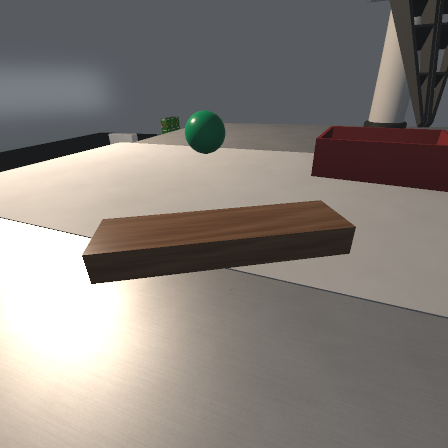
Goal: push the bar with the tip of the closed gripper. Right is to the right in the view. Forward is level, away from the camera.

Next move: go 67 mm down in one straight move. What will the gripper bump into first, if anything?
Nothing
